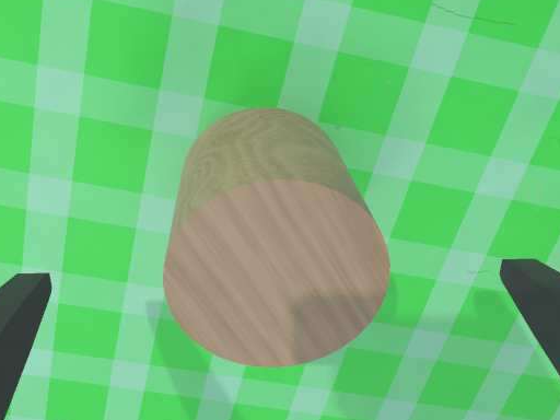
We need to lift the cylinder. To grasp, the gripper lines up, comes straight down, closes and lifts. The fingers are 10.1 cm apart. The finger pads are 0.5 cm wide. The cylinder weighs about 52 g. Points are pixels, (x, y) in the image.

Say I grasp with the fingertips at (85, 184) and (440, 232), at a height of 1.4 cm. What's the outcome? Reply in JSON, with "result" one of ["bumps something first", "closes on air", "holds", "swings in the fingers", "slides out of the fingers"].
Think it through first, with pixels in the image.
Way in: clear.
The fingers overlap it by 3.2 cm from their tips.
Width at the pads: 4.9 cm
Once gripped, the pads press on it head-on.
Weight: about 52 g
Center of mass: (268, 224), 0.1 cm horizontally from the middle of where it's gripped
The pads can hold that.
Answer: {"result": "holds"}
